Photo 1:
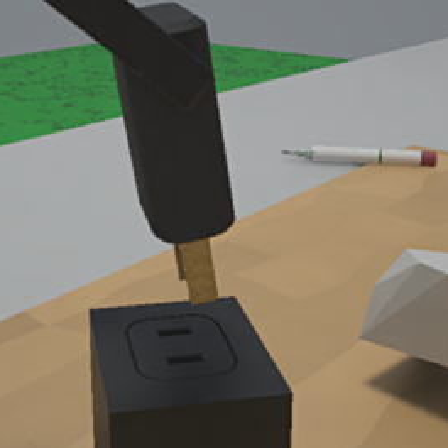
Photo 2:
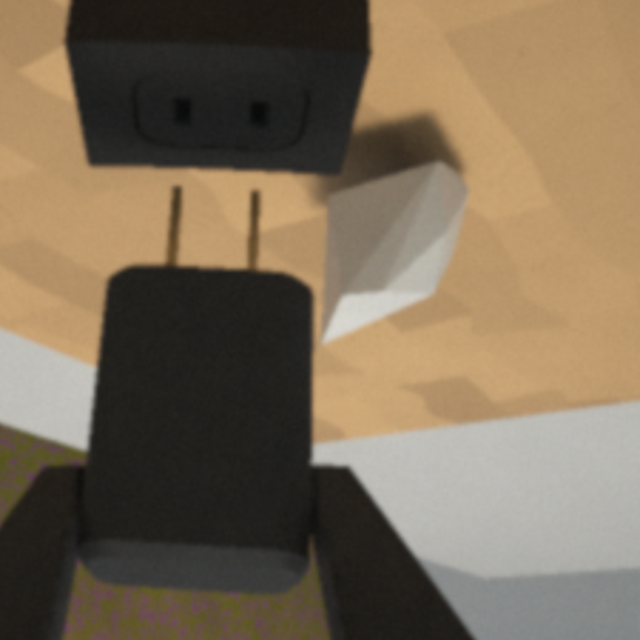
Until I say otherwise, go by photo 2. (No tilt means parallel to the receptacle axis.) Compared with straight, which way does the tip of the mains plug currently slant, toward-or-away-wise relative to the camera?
Away from the camera

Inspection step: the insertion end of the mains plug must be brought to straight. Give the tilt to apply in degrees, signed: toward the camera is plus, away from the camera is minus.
9.0°

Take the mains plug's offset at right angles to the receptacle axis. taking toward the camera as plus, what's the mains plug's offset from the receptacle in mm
-4.5 mm
